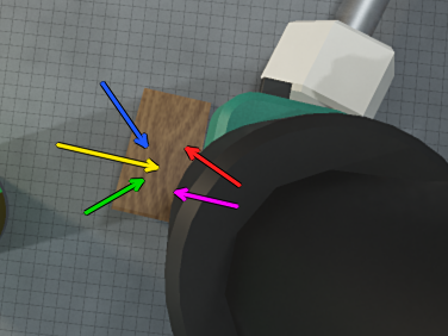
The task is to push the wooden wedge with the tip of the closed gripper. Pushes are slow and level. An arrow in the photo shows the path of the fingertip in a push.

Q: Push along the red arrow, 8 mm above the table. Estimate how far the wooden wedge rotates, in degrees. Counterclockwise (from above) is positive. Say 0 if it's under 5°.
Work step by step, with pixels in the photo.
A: The push goes from (239, 185) to (187, 148).
In the photo, it goes mostly left.
The center of mass is at (160, 168).
The push's line passes above the center of mass.
Pushing left, above the center of mass, turns it counterclockwise.
Answer: 18
